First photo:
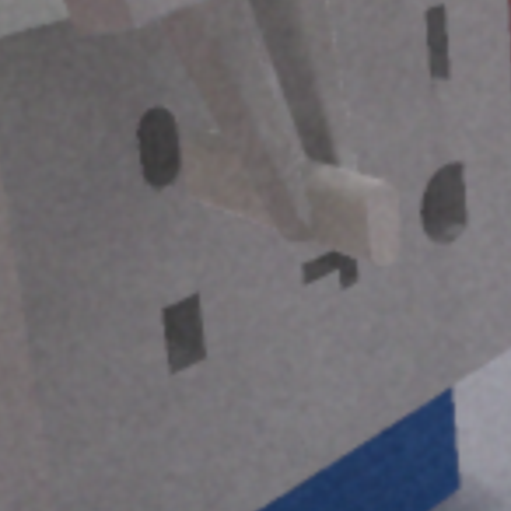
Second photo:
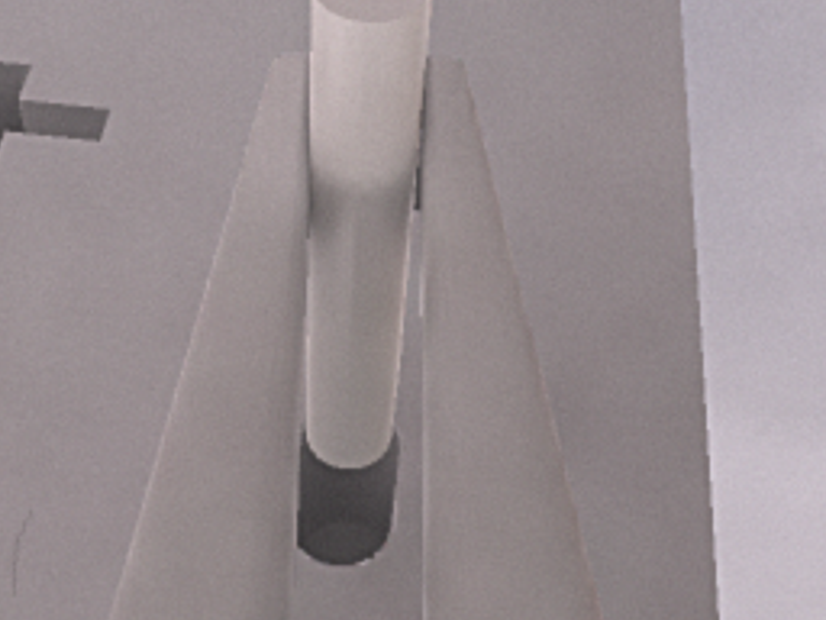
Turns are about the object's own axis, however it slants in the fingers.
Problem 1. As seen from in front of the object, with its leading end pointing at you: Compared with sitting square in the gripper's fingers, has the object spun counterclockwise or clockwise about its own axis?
Counterclockwise
